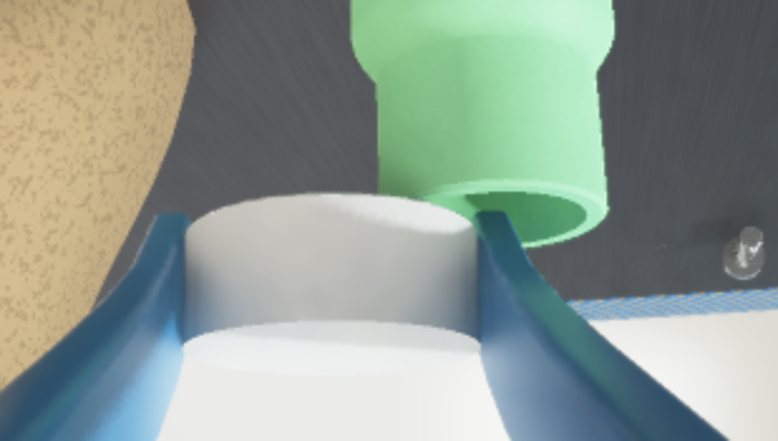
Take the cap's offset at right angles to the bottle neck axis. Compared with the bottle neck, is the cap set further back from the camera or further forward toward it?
Further forward
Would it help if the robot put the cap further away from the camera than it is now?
Yes
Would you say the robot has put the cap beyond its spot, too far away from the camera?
No
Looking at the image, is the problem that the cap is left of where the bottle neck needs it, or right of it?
It's left of it.
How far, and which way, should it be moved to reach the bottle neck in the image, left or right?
17.3 mm right
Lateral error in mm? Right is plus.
-17.3 mm
